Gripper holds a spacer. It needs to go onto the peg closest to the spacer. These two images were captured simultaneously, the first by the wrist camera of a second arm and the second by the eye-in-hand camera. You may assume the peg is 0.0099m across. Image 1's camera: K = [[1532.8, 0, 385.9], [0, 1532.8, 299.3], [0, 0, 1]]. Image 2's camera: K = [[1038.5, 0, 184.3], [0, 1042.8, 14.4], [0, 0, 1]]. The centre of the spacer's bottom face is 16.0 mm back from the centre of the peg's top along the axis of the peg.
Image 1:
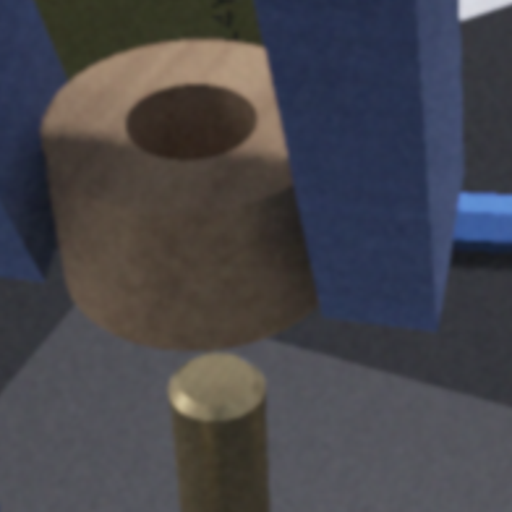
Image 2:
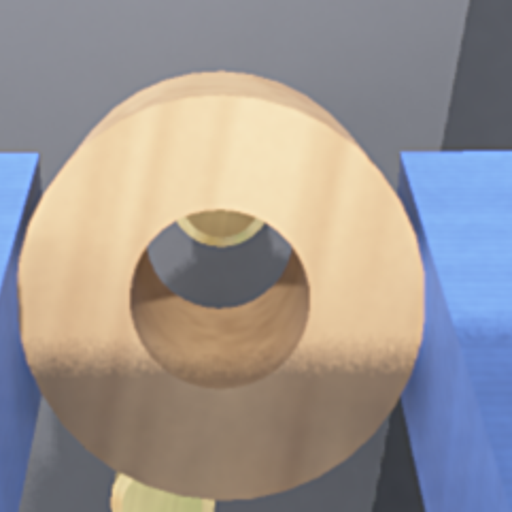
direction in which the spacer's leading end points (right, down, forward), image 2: [0.03, -0.04, 1.00]
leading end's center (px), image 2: (219, 236)
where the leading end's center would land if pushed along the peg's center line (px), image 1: (212, 380)
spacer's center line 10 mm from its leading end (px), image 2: (219, 272)
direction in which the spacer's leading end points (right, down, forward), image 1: [-0.01, 0.74, 0.67]
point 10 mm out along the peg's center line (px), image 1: (211, 305)

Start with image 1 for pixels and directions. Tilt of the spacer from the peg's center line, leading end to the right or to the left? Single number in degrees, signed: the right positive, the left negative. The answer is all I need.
1
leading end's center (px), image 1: (204, 258)
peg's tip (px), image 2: (221, 196)
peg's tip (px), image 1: (216, 379)
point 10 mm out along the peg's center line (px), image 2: (222, 218)

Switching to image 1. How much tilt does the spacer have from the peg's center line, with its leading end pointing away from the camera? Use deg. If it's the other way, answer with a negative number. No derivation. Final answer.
1
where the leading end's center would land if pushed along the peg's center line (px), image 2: (217, 198)
